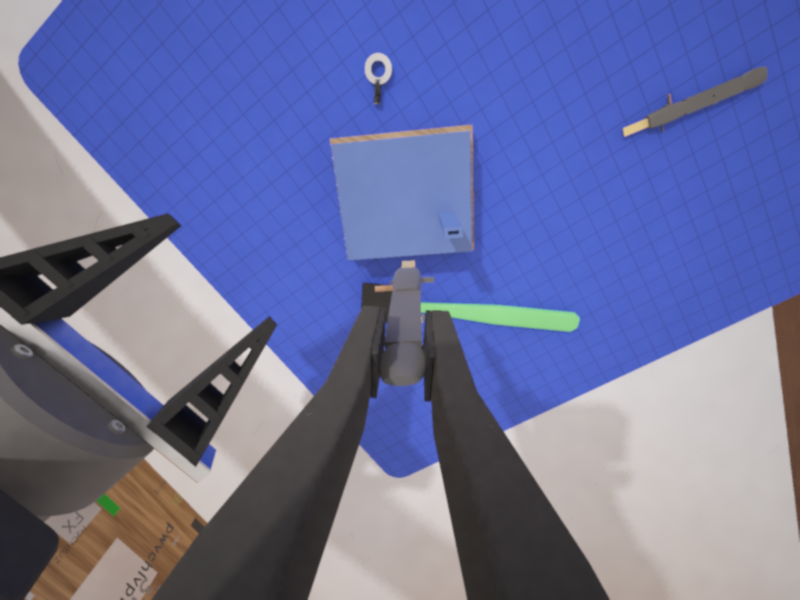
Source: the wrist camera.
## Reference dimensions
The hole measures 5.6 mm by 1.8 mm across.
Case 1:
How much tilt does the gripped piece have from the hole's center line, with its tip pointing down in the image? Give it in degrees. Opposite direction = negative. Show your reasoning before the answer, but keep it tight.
Tip at [408, 262]
50 mm back along its center line: [405, 317]
If it were straight, that would be at [405, 317]
The difference has a component of 0.0 px down in the image
At about 3.37 px/mm, that's 0.0 / 3.37 = 0.0 mm
Its back end leans asin(0.0 / 50) = 0° that way
Answer: 0
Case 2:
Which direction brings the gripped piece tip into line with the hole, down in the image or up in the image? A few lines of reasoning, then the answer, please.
Tip at [408, 262], hole at [453, 232]
Gap along the axis ≈ 41.5 mm
Pushed straight in, it lands at [410, 237]
Its miss has a component of 5.0 px down in the image
Scale that way ≈ 2.0 px/mm
Offset = 5.0 / 2.0 = 2.5 mm
Answer: up
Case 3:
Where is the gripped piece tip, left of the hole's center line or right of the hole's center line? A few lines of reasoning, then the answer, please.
Tip at [408, 262], hole at [453, 232]
Gap along the axis ≈ 41.5 mm
Pushed straight in, it lands at [410, 237]
Its miss has a component of 43.3 px left
Scale that way ≈ 2.02 px/mm
Offset = 43.3 / 2.02 = 21.4 mm
Answer: left
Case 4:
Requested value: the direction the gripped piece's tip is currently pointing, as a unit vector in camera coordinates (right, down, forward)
[0.04, -0.39, 0.92]
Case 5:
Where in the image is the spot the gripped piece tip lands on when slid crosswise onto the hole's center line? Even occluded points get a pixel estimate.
[463, 256]
